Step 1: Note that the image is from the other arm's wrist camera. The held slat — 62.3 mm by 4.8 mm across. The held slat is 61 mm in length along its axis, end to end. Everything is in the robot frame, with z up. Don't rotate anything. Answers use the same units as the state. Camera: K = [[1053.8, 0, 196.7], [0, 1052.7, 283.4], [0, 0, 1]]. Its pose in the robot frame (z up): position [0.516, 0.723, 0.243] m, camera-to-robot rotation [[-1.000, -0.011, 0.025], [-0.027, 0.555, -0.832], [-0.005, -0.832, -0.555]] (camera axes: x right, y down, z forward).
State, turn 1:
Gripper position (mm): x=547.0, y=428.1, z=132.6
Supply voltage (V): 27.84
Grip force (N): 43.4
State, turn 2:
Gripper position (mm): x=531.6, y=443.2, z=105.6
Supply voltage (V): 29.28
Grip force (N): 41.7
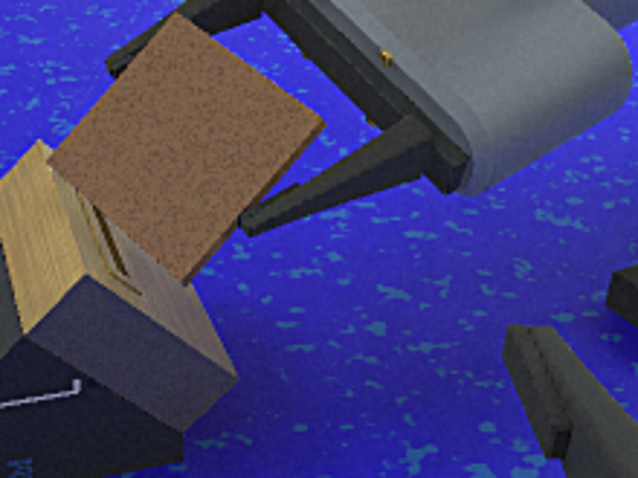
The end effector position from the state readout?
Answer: x=531.6, y=443.2, z=105.6
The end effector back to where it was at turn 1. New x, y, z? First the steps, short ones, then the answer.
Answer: Now at x=531.6, y=443.2, z=105.6
Move by x=15.4, y=-15.1, z=27.0
x: 531.6 + 15.4 = 547.0
y: 443.2 - 15.1 = 428.1
z: 105.6 + 27.0 = 132.6
Answer: x=547.0, y=428.1, z=132.6
